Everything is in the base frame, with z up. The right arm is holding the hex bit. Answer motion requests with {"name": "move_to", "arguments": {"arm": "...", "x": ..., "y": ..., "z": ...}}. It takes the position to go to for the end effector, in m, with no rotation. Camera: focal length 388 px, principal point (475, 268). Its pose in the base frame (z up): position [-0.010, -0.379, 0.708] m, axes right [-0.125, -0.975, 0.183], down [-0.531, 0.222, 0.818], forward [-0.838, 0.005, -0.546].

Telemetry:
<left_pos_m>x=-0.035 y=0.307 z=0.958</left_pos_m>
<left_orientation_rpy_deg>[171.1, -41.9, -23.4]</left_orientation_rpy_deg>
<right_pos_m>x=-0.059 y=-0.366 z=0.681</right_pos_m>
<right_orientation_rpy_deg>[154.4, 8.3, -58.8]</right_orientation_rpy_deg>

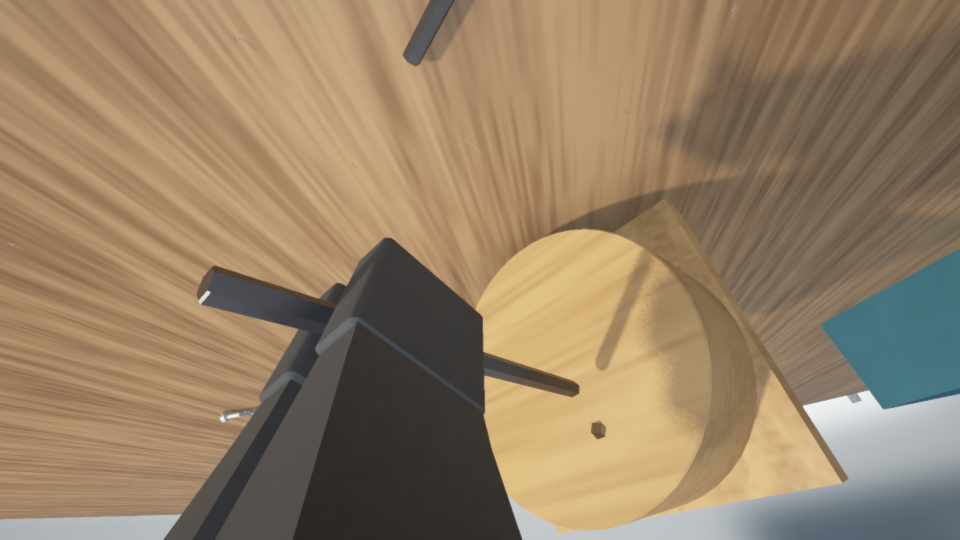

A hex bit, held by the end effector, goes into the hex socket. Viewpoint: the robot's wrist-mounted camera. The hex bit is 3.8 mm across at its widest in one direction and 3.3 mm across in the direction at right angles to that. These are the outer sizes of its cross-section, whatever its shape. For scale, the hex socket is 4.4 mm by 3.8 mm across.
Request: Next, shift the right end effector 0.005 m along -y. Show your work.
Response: Now at x=-0.059 y=-0.366 z=0.681
Move by x=0.000 y=-0.005 z=0.000
x: -0.059 + 0.000 = -0.059
y: -0.366 - 0.005 = -0.371
z: 0.681 + 0.000 = 0.681
Final answer: {"name": "move_to", "arguments": {"arm": "right", "x": -0.059, "y": -0.371, "z": 0.681}}

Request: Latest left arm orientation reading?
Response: [171.1, -41.9, -23.4]

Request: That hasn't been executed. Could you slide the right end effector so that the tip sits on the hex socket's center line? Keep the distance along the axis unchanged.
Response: {"name": "move_to", "arguments": {"arm": "right", "x": -0.060, "y": -0.364, "z": 0.690}}
